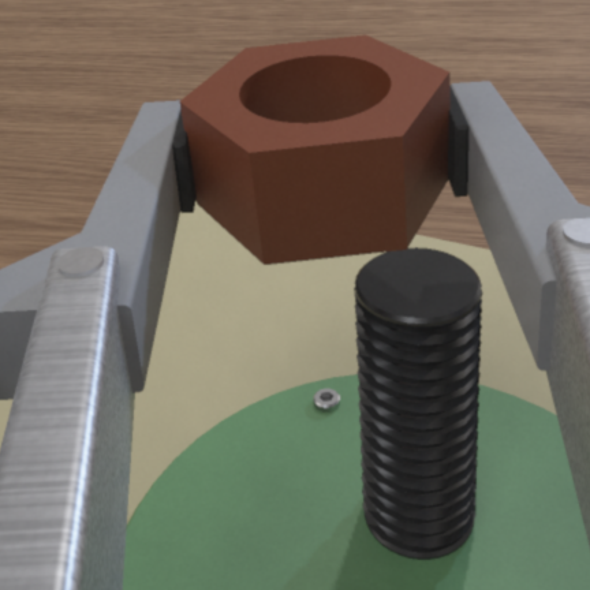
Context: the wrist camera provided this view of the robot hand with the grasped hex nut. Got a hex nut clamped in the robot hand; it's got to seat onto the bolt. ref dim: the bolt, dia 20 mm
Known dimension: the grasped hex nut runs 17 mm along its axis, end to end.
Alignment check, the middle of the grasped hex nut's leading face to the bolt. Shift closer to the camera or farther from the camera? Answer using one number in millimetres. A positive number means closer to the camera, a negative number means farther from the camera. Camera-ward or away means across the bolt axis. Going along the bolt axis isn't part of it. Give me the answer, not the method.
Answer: -1.5
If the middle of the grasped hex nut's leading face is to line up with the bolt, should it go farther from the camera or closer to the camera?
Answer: Farther
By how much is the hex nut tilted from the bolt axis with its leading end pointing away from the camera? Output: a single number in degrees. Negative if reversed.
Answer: 3
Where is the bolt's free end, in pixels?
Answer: [417, 280]
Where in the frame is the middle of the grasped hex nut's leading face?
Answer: [323, 191]
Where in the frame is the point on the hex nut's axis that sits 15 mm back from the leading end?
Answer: [315, 99]
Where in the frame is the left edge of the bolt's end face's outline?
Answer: [358, 281]
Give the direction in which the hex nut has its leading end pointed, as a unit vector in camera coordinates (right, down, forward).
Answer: [0.10, 0.89, 0.45]
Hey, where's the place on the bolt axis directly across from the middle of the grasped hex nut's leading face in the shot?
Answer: [417, 184]
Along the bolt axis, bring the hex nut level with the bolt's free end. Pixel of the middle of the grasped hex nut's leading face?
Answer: [329, 287]
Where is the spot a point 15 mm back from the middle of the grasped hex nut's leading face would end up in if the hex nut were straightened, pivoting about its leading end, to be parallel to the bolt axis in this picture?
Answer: [318, 97]
